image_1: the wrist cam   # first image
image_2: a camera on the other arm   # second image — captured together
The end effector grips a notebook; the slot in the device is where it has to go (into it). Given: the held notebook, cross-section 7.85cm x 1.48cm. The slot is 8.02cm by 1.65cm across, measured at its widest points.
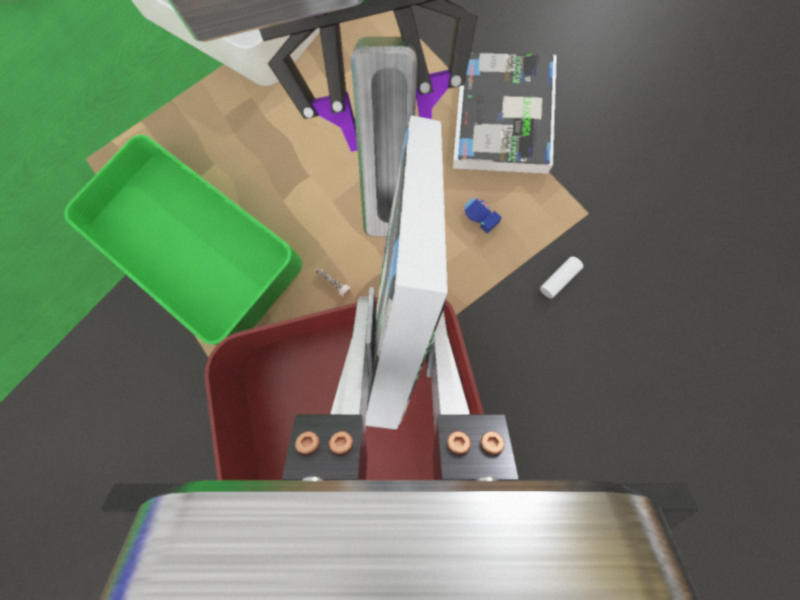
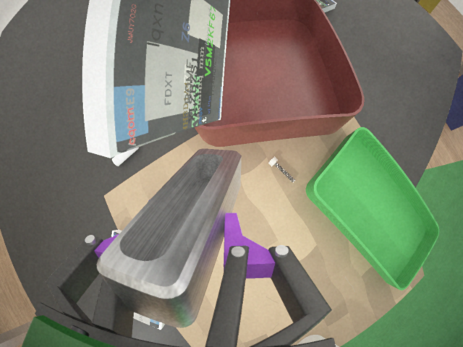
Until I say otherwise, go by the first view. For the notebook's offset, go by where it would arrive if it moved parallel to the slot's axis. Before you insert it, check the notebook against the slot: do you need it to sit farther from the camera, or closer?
Closer
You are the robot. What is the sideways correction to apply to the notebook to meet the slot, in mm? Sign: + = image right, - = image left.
-9 mm
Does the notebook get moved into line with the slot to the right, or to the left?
left
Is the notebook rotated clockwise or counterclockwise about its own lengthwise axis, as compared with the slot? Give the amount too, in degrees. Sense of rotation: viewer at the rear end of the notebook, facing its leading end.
Clockwise, 10°
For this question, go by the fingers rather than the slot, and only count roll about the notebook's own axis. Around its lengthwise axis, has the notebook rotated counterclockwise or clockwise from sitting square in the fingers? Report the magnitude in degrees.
Clockwise, 10°
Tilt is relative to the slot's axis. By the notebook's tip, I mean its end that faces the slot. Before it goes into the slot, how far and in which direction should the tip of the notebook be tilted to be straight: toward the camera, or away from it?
3° away from the camera
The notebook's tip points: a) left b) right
b
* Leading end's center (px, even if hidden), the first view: x=408, y=198
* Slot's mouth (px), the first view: x=390, y=155
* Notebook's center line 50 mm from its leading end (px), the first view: x=403, y=265
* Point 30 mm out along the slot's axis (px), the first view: x=389, y=184
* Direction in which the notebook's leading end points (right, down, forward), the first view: [0.05, -0.72, 0.69]
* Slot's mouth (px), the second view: x=185, y=187
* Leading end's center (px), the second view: x=172, y=128
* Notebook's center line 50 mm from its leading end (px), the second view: x=178, y=16
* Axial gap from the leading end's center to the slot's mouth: 22 mm
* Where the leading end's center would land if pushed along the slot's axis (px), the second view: x=176, y=173
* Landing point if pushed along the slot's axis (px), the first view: x=408, y=177
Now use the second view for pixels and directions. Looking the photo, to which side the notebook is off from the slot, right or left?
Left
